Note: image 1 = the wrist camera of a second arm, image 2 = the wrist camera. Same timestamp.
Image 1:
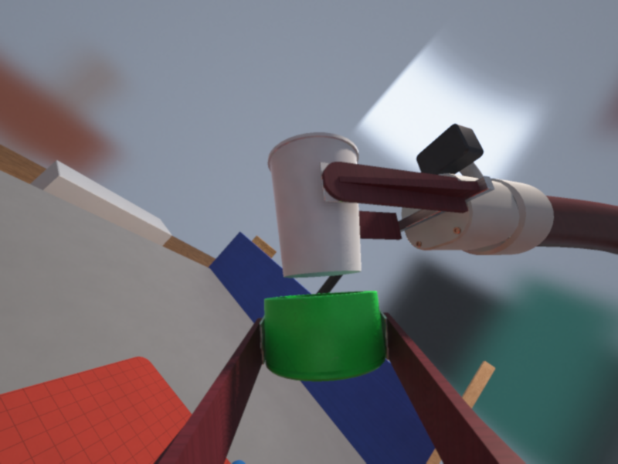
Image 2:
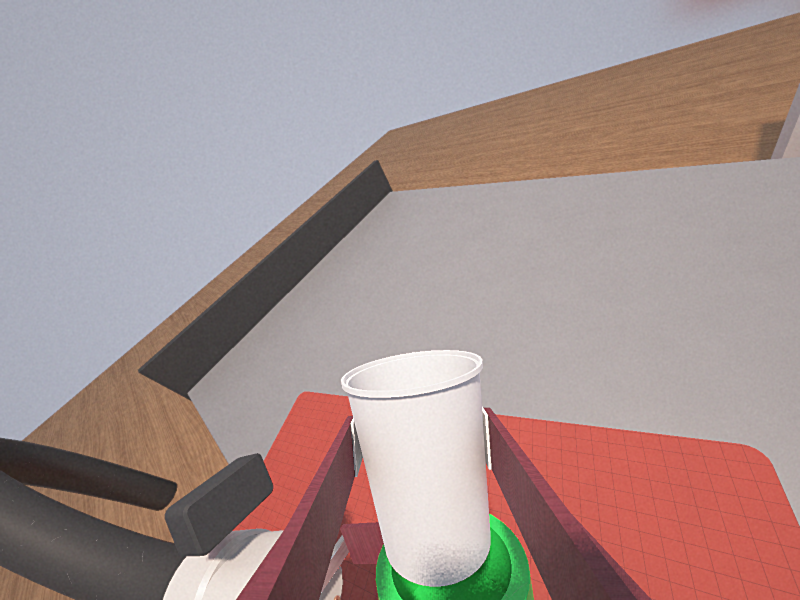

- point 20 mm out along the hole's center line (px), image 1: x=317, y=260
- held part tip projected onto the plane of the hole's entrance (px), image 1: x=323, y=294
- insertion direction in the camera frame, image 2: [0.15, 0.99, 0.02]
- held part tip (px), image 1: x=322, y=274
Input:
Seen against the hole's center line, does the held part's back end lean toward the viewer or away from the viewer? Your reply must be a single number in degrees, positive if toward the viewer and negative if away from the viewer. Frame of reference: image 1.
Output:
0
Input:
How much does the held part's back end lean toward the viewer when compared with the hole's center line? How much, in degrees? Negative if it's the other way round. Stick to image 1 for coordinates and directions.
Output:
0
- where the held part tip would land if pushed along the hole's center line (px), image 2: x=440, y=560
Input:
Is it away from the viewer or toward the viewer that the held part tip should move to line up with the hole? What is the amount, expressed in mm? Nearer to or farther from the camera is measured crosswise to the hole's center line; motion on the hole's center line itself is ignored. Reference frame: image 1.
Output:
3 mm away
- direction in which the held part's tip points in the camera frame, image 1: [0.07, 0.97, -0.24]
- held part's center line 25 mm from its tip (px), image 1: x=318, y=233
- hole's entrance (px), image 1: x=320, y=294
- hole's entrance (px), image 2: x=449, y=557
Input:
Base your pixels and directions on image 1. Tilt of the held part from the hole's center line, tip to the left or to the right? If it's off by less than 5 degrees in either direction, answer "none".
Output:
none
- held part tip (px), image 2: x=436, y=534
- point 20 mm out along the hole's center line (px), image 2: x=442, y=512
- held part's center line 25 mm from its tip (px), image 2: x=428, y=478
